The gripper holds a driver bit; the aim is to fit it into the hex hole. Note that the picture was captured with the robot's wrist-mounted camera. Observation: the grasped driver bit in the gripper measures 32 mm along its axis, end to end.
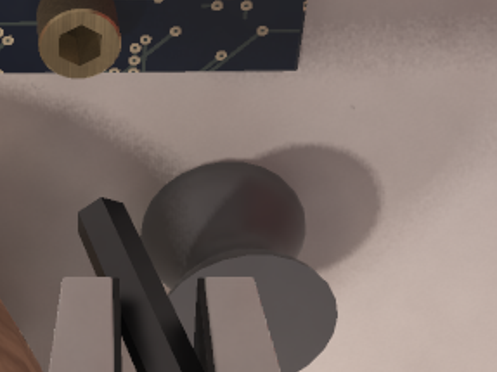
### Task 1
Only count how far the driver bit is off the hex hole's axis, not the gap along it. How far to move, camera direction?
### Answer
1 mm toward the camera.
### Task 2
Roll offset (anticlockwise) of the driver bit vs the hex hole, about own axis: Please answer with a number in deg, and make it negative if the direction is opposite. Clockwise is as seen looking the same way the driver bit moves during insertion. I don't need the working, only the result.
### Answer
2
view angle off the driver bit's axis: 44°
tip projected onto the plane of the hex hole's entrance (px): (79, 51)
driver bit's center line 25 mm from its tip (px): (162, 355)
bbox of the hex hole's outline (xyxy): [58, 26, 101, 64]
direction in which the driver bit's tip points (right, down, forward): [-0.28, -0.46, 0.84]
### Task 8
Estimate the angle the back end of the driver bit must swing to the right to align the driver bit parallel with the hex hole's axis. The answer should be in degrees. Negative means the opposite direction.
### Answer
-12
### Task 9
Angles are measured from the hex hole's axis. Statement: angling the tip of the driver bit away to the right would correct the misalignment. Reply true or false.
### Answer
true
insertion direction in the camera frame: [-0.08, -0.47, 0.88]
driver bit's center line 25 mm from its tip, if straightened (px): (117, 360)
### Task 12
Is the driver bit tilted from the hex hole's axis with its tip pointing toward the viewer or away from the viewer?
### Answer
toward
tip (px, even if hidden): (99, 215)
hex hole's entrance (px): (80, 45)
